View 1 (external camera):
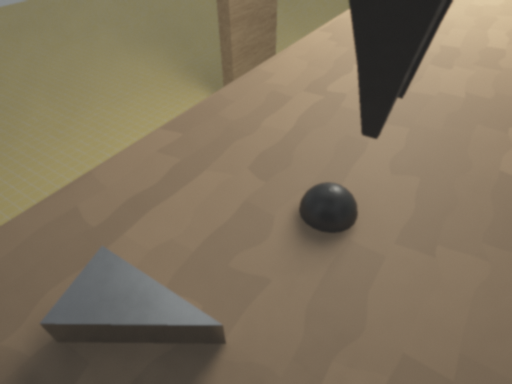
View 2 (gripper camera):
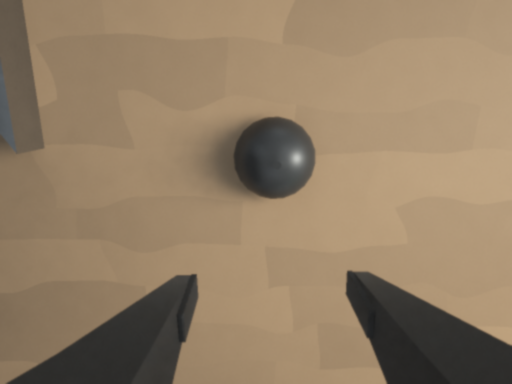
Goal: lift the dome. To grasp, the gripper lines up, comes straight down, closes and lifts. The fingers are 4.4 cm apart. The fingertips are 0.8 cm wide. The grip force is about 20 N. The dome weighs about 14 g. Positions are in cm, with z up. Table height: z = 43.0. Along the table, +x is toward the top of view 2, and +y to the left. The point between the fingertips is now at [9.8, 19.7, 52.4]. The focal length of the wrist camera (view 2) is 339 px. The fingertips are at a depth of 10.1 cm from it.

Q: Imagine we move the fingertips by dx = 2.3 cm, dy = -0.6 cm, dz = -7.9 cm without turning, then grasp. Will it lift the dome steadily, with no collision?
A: No.

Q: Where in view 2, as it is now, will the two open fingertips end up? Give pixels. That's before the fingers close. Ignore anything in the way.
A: [233, 164] and [320, 162]

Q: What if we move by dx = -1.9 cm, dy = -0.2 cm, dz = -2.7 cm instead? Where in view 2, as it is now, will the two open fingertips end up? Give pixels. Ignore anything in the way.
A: [216, 295] and [329, 292]

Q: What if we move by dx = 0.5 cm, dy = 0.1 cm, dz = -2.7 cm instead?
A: [206, 236] and [325, 234]

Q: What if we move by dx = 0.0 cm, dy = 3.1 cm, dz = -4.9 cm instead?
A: [144, 227] and [245, 225]

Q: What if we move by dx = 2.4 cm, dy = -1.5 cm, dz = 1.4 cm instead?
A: [246, 226] and [429, 223]

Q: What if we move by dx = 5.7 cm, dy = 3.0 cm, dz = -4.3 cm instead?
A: [130, 89] and [247, 87]

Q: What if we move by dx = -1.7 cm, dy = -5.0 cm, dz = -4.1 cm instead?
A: [331, 270] and [433, 267]

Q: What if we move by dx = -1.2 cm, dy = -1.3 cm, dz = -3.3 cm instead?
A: [245, 269] and [354, 267]

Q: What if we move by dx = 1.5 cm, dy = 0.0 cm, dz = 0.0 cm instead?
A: [195, 238] and [349, 235]
